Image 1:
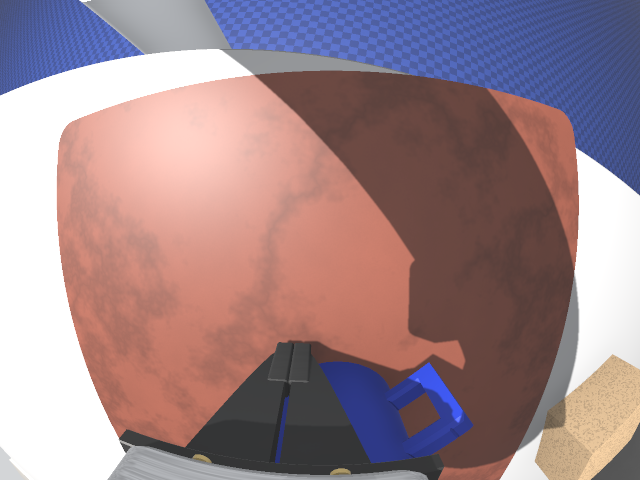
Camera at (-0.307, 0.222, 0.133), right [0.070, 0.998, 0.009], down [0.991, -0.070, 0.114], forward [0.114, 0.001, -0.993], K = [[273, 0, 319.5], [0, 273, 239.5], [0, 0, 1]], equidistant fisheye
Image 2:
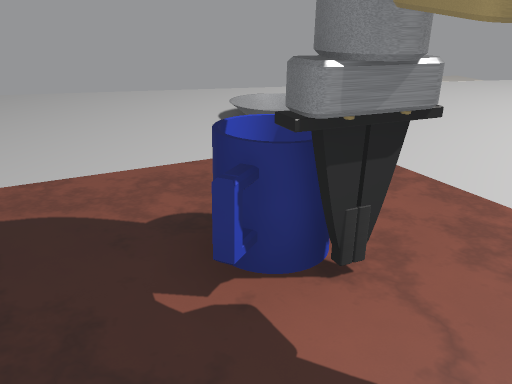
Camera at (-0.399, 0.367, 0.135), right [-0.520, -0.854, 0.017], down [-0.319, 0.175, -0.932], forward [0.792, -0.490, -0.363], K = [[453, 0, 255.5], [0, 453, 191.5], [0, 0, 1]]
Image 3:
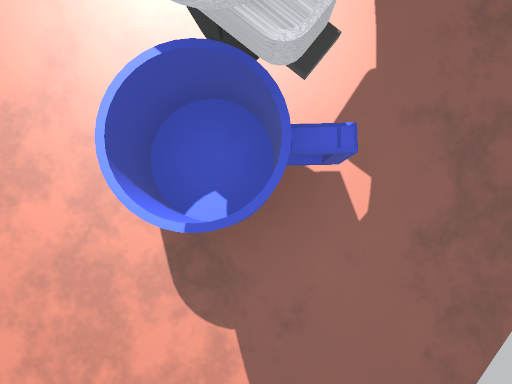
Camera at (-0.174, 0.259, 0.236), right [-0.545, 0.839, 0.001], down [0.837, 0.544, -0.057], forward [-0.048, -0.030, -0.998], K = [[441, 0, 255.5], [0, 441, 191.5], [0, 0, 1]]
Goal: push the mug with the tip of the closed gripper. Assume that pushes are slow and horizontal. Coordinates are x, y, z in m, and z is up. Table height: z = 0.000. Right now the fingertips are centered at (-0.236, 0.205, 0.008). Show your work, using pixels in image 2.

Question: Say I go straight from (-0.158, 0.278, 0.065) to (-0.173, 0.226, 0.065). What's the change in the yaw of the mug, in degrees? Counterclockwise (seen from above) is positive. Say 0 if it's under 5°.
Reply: Center of mass: (269, 200)
Path: (167, 144) to (258, 139)
Looking along the push, its line passes 0.018 m left of the center of mass.
Pushing on the left turns it clockwise.
Answer: -35
